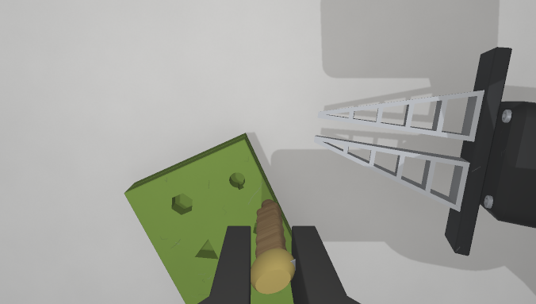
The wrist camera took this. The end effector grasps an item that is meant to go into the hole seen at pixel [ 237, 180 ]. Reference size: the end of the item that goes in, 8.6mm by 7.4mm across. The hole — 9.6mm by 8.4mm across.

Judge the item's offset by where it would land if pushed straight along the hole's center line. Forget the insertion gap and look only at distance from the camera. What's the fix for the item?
Move it toward the camera.

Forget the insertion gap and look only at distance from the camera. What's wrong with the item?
Too far from the camera.

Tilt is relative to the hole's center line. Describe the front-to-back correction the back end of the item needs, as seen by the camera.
Leaning away from the camera

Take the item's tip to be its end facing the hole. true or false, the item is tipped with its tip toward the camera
false

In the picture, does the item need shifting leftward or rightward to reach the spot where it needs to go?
It needs shifting leftward.
